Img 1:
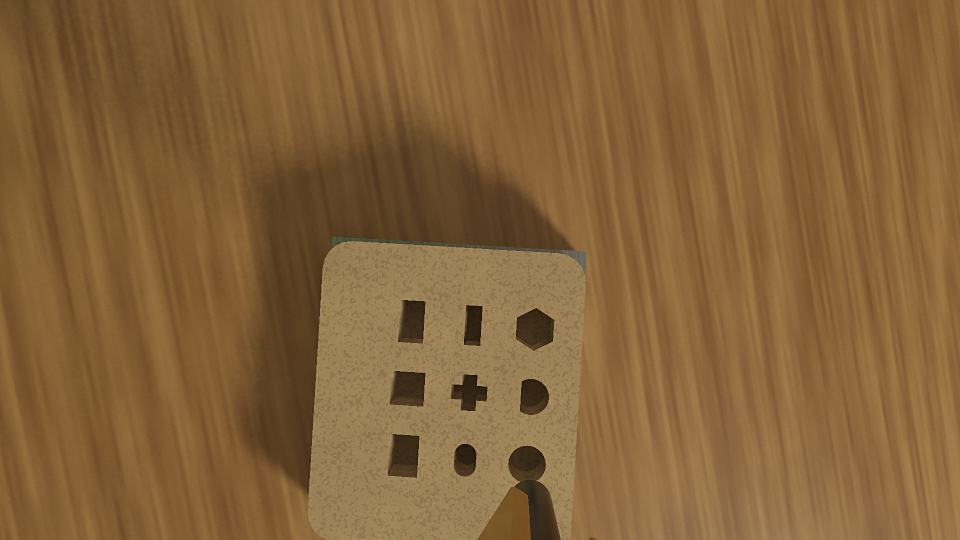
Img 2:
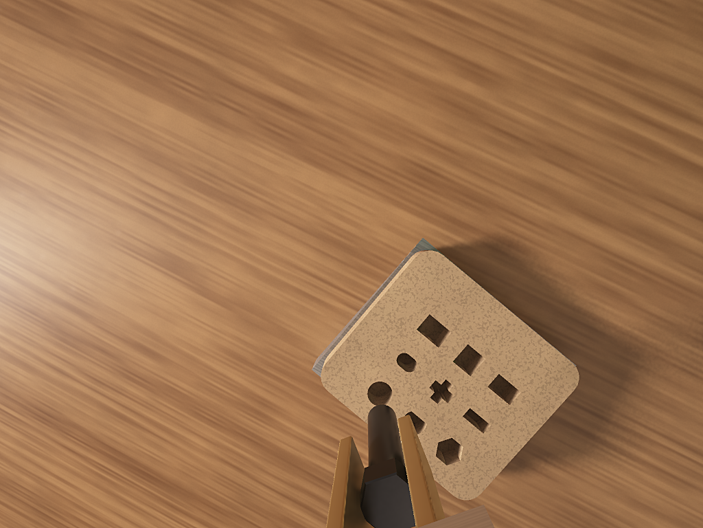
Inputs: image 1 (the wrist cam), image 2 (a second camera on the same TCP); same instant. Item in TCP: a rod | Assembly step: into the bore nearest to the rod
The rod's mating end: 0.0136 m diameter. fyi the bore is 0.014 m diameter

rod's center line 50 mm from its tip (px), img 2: (388, 480)
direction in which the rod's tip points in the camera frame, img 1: [0.03, 0.01, 1.00]
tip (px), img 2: (382, 418)
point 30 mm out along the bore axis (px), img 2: (382, 416)
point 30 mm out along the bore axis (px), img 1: (531, 493)
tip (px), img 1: (530, 501)
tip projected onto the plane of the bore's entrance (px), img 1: (525, 466)
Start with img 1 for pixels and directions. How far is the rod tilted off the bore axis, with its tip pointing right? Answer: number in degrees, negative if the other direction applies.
0
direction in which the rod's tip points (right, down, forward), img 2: [0.04, -0.05, 1.00]
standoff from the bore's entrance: 34.4 mm
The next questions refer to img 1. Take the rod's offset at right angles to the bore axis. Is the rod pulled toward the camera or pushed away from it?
pushed
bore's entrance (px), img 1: (526, 464)
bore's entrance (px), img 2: (379, 393)
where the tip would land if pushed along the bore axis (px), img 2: (379, 392)
